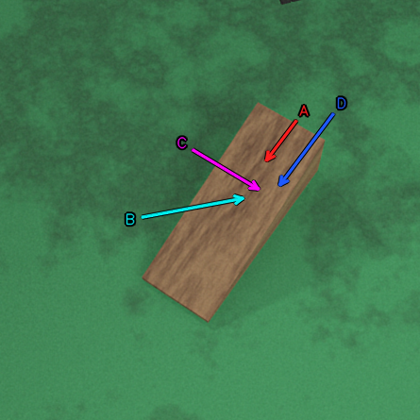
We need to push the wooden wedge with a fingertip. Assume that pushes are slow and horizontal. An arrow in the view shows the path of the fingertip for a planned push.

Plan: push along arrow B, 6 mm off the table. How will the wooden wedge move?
It slides, and turns counterclockwise by about 20° (seen from above).
